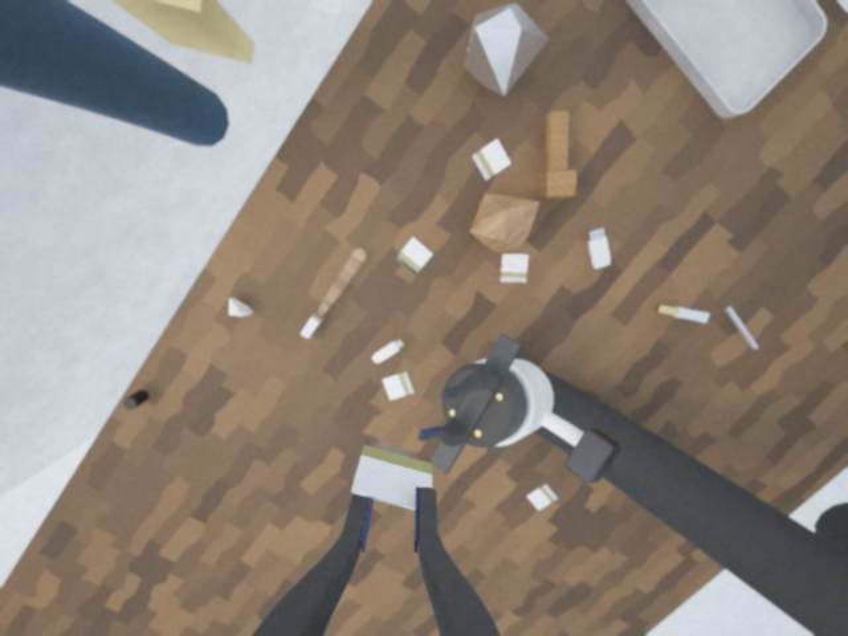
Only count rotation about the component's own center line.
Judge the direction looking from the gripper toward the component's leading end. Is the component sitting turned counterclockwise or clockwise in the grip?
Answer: clockwise

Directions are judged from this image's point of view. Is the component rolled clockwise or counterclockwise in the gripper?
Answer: clockwise

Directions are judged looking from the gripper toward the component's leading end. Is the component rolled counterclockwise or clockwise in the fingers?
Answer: clockwise
